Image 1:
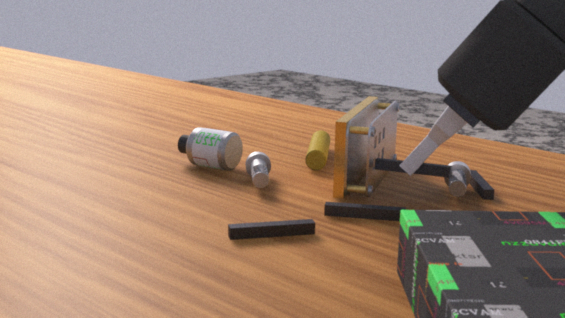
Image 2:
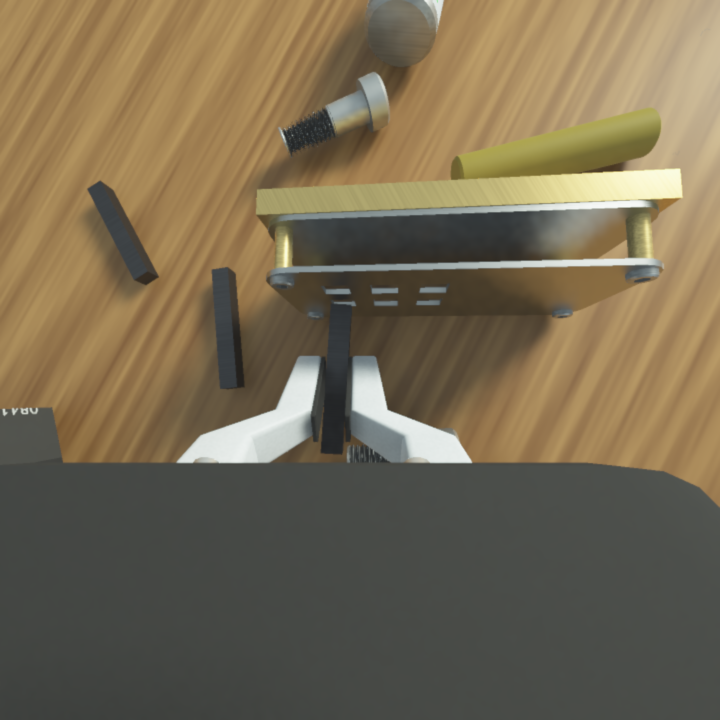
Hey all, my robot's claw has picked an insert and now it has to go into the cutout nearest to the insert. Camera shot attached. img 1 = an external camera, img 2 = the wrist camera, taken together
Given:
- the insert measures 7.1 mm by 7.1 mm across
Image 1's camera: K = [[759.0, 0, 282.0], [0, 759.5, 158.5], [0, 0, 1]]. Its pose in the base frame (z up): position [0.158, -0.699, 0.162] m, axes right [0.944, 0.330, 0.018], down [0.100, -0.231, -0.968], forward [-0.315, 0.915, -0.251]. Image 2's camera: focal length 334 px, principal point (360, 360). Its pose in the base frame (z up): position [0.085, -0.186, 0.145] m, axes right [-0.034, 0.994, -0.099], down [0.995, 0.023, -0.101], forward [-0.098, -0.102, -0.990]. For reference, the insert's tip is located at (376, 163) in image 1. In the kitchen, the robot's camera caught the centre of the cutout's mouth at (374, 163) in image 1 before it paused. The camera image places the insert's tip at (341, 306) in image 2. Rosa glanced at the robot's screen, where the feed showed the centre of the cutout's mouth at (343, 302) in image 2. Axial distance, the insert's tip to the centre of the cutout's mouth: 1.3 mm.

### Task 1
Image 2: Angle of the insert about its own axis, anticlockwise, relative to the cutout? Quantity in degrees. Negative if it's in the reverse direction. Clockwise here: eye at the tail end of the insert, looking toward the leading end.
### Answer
-6

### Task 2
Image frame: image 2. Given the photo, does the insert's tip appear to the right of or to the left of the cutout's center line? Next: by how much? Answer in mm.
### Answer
1 mm left

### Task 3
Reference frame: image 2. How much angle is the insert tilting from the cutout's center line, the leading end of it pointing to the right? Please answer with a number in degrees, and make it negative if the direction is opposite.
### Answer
3

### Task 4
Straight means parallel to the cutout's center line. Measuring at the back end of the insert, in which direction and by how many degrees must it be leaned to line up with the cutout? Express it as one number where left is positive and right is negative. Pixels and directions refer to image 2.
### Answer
-3°

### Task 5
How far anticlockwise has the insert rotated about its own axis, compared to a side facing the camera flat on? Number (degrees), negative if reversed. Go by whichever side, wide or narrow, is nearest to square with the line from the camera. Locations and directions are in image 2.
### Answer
4

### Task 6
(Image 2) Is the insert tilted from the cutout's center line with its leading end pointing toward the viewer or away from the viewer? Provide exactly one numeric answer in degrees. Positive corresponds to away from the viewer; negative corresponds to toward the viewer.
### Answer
0

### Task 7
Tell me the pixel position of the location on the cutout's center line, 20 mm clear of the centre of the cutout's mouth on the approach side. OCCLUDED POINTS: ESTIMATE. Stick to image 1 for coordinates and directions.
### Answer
(403, 166)

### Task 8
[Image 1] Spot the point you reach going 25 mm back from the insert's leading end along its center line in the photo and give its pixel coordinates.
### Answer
(412, 167)

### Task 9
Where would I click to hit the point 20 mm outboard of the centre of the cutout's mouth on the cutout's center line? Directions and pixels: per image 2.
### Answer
(342, 359)

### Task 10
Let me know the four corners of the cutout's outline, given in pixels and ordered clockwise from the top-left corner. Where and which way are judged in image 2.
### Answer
(329, 299), (353, 299), (356, 305), (334, 306)

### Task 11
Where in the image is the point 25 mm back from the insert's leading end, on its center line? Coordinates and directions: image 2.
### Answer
(337, 377)

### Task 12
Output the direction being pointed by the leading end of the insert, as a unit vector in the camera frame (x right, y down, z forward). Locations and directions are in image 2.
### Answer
[0.06, -0.99, 0.10]

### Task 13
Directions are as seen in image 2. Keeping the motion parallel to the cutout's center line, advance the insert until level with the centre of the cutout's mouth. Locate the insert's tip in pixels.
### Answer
(341, 302)

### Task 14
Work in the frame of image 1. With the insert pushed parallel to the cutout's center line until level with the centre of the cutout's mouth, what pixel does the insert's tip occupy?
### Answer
(374, 163)

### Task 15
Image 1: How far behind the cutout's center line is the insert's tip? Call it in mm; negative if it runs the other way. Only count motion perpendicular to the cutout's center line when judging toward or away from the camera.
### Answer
-1
